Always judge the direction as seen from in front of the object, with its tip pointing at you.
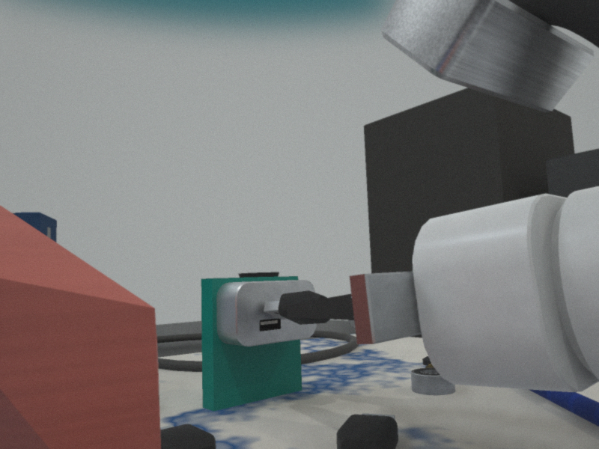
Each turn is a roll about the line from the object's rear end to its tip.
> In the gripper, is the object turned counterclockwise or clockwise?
counterclockwise
